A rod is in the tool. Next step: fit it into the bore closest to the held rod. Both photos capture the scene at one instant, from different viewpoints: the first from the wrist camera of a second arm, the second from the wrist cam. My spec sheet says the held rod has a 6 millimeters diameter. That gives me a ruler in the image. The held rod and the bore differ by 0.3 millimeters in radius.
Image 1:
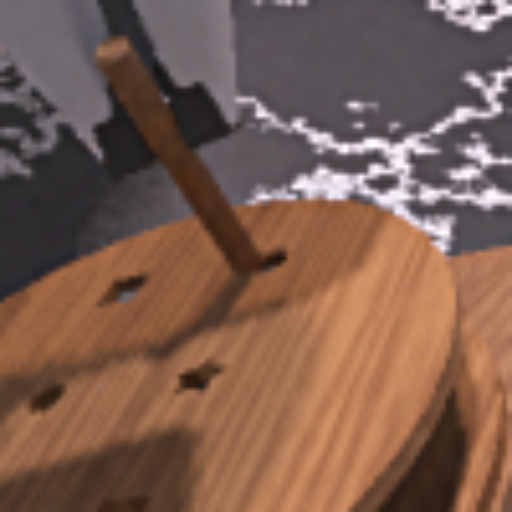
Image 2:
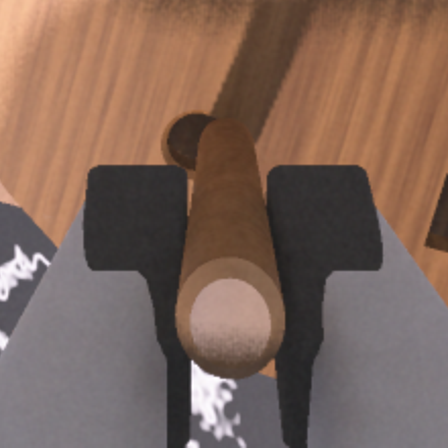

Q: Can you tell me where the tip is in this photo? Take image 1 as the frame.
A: [248, 264]

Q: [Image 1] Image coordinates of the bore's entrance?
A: [267, 261]

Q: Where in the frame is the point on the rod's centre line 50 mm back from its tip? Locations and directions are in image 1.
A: [118, 61]

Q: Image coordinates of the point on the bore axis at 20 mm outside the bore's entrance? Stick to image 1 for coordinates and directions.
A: [217, 165]

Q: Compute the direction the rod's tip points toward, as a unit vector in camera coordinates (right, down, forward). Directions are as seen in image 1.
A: [0.46, 0.66, 0.59]

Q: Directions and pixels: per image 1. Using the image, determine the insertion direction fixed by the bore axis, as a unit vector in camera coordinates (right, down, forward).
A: [0.46, 0.83, 0.31]

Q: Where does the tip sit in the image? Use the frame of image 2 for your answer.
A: [226, 145]

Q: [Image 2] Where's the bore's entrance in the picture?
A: [197, 145]

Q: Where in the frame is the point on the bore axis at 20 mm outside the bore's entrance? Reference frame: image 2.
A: [201, 263]

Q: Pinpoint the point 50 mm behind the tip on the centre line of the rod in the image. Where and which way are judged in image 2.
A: [229, 303]

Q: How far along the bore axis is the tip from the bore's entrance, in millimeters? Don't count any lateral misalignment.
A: 0.9 mm

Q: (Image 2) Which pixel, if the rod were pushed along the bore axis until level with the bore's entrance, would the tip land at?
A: [226, 141]

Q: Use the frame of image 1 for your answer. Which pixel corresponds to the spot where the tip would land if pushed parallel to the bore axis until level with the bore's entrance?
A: [250, 268]

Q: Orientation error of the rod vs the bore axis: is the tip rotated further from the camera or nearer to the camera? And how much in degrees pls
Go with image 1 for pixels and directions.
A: Further, 19 degrees

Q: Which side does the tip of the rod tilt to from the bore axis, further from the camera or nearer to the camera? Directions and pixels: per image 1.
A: Further

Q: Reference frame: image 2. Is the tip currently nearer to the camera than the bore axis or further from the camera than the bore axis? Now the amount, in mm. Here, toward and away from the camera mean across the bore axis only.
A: Nearer, 0.2 mm

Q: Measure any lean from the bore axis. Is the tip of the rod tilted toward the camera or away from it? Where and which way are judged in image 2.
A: away

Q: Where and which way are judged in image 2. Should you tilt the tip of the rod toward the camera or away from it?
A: toward
